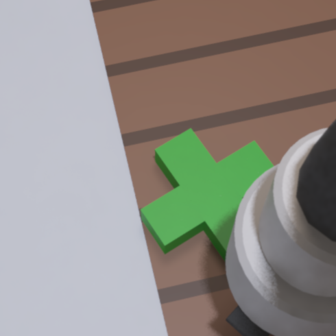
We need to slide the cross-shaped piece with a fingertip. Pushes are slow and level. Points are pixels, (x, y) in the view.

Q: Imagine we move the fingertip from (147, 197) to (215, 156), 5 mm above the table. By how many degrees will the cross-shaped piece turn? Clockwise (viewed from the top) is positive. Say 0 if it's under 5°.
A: 40
